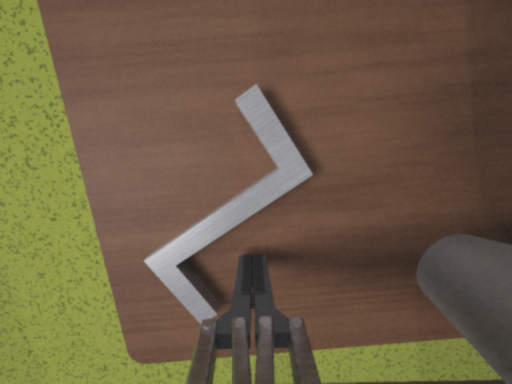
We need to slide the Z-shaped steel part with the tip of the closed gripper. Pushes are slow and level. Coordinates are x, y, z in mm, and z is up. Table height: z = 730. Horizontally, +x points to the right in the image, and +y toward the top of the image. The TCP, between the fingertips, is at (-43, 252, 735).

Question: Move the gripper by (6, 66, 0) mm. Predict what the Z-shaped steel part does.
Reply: It slides, and turns counterclockwise by about 15° (seen from above).

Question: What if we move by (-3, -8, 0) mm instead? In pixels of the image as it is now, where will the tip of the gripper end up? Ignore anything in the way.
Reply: (248, 270)

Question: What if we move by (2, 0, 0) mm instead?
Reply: (254, 260)

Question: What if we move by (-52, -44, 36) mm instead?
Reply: (169, 357)

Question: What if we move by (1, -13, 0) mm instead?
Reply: (253, 276)
